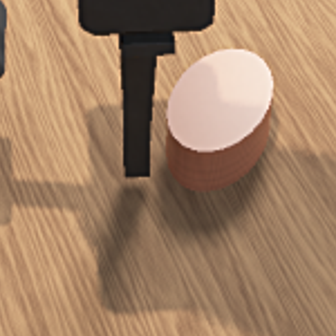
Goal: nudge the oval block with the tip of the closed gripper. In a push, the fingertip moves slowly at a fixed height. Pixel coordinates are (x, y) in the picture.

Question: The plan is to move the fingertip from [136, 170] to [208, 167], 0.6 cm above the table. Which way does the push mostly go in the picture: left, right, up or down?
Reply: right

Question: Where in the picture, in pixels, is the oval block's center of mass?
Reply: [219, 117]

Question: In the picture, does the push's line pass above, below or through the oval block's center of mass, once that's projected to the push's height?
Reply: Below it

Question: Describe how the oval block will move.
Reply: It slides, and turns counterclockwise by about 20° (seen from above).
